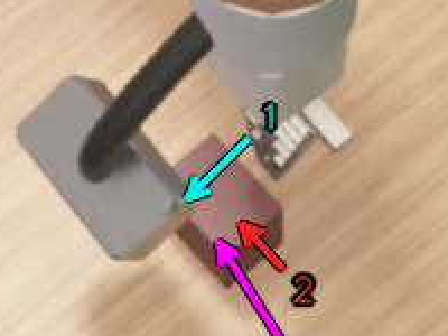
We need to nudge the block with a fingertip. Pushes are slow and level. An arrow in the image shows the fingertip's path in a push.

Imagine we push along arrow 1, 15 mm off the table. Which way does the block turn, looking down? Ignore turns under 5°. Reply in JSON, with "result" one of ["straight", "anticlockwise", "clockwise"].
{"result": "anticlockwise"}
